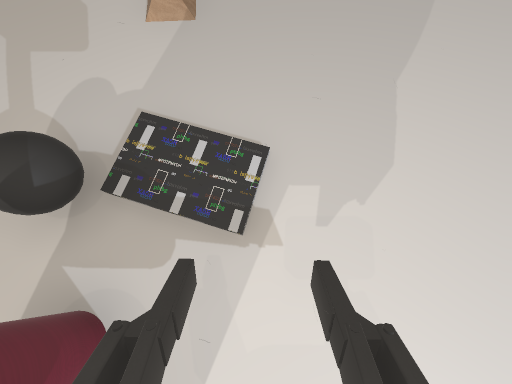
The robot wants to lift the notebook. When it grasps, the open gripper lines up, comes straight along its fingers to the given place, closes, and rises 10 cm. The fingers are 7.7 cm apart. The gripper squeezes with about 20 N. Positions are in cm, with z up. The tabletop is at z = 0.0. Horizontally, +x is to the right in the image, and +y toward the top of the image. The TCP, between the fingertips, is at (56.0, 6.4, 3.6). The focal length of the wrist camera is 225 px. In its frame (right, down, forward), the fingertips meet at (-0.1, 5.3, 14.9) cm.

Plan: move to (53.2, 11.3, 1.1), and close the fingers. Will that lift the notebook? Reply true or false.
false

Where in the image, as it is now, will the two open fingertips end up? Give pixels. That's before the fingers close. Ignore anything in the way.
(173, 206) and (266, 208)

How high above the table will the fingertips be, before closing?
1.1 cm

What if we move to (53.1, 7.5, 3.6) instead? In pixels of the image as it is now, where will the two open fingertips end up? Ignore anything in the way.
(154, 253) and (268, 255)

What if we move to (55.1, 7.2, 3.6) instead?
(183, 258) and (298, 259)

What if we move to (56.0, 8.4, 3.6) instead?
(197, 241) and (310, 242)

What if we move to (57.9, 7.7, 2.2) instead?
(227, 251) and (331, 252)
